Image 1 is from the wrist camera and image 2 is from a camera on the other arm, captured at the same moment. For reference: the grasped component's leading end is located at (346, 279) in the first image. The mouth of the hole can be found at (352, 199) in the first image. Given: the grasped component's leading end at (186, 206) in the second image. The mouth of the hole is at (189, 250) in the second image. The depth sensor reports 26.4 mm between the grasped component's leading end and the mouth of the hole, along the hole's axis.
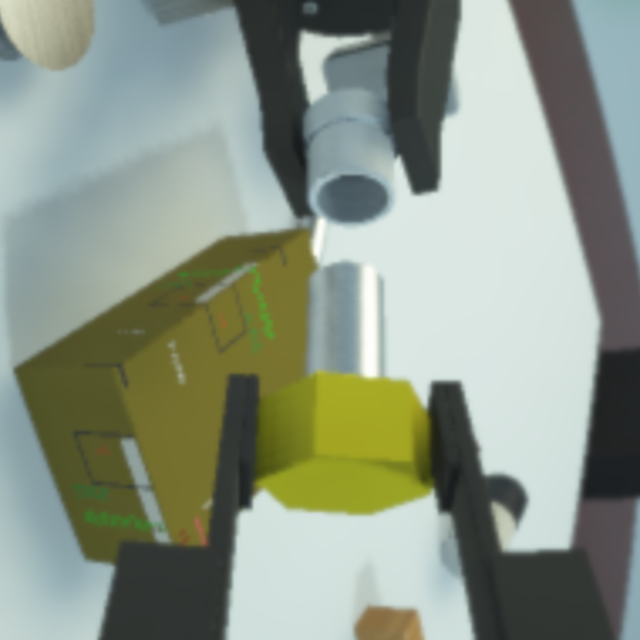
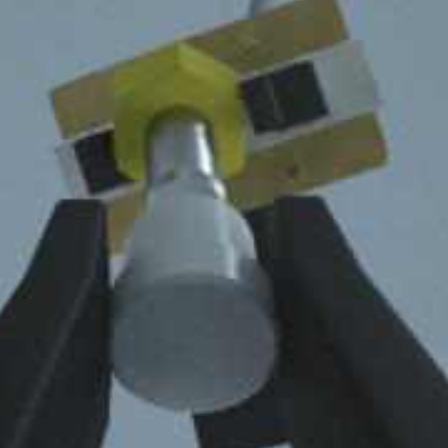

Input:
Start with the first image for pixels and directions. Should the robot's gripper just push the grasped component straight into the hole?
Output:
Not yet. Swing the grasped component's rear end 4° to the near side, pivoting on its tip. Shift the grasped component 1.6 mm right and 6.9 mm to the far side. Then push it straight in.
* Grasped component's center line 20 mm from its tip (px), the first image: (345, 375)
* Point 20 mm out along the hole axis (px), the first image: (354, 274)
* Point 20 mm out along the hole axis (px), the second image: (186, 187)
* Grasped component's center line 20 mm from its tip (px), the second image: (181, 151)
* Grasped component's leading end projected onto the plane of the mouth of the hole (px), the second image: (190, 290)
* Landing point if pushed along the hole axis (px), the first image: (344, 176)
